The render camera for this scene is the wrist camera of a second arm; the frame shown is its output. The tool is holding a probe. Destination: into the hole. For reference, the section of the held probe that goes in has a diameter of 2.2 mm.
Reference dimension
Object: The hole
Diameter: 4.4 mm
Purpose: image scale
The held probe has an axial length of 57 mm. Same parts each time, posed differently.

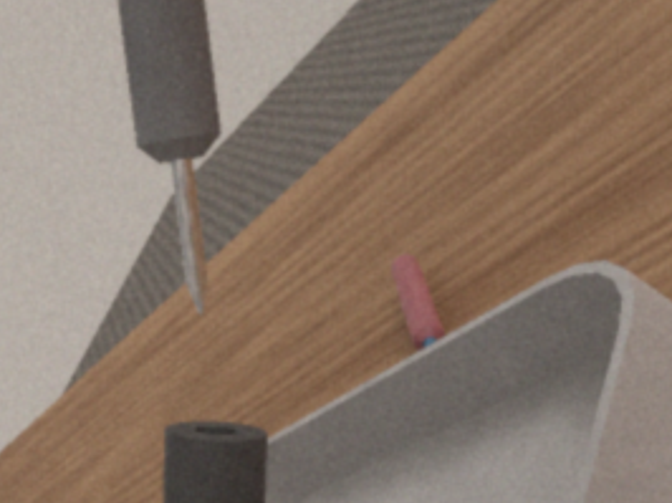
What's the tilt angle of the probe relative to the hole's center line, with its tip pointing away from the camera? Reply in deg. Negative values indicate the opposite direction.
-1
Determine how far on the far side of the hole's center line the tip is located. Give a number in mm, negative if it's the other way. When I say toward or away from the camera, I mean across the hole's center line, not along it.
-0.7

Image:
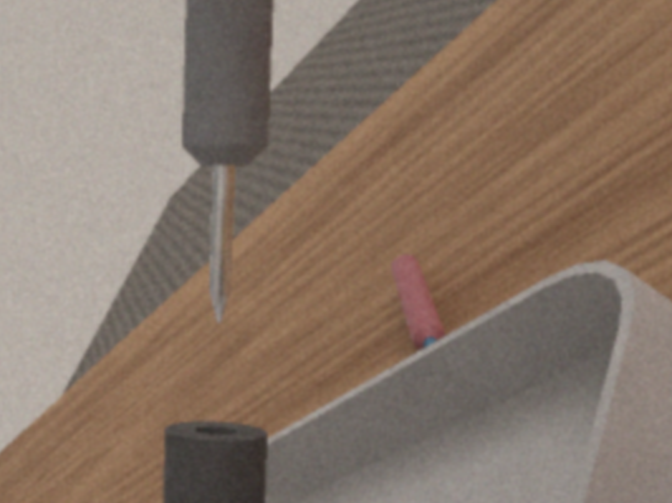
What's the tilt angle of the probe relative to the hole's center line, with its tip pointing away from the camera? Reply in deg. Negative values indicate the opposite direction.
0
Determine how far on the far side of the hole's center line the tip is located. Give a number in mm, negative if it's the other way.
0.0

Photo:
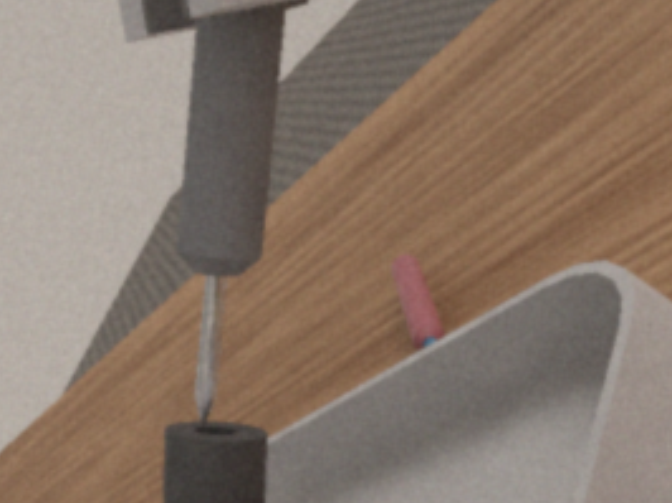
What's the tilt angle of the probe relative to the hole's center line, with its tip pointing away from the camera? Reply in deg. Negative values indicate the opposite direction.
2
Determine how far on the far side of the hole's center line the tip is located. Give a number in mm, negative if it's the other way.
0.4

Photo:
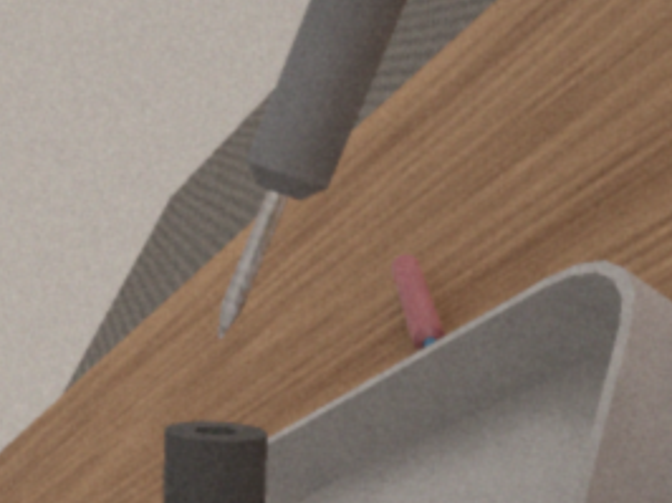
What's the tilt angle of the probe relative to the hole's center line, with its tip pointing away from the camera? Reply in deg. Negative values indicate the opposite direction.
2
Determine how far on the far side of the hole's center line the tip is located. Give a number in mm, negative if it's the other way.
1.5

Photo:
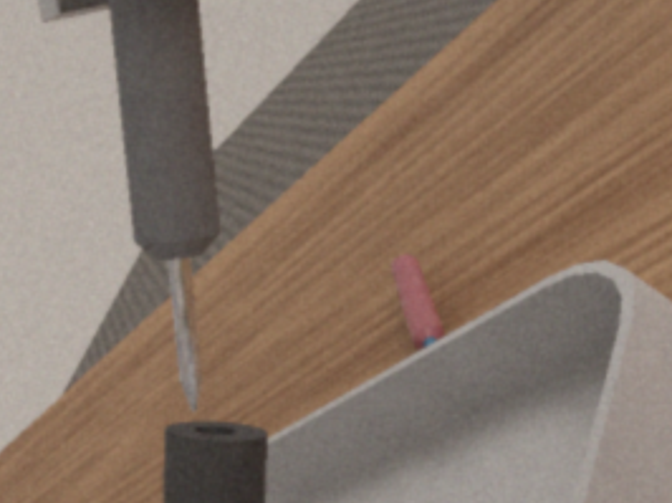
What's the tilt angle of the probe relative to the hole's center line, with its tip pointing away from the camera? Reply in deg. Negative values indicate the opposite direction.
3
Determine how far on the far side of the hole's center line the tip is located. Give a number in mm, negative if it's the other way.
-3.1

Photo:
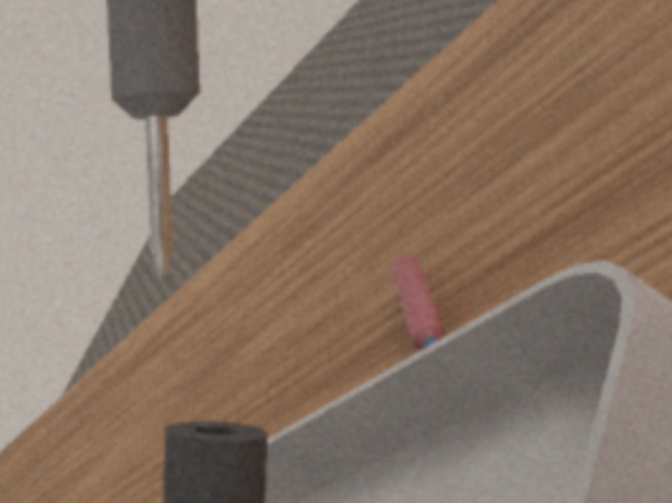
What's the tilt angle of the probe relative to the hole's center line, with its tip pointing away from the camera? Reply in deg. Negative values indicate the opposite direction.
-1
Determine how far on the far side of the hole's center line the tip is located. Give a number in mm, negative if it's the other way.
-6.3

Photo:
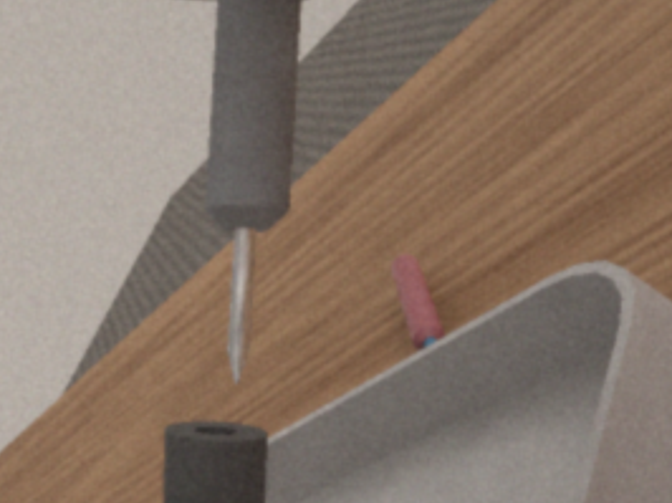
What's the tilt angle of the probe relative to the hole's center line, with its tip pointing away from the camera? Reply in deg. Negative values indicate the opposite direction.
-9
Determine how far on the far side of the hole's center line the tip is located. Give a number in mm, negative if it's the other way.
0.8

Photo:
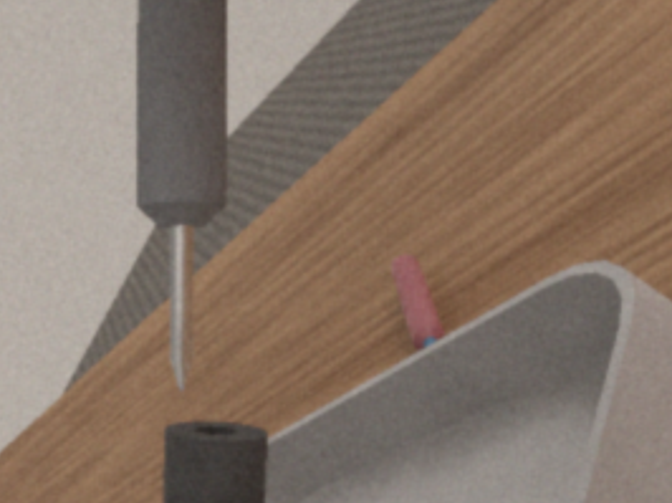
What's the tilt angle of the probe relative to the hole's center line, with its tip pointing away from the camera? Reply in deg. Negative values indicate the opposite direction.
-6
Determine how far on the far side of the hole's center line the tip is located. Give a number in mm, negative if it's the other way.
-9.1
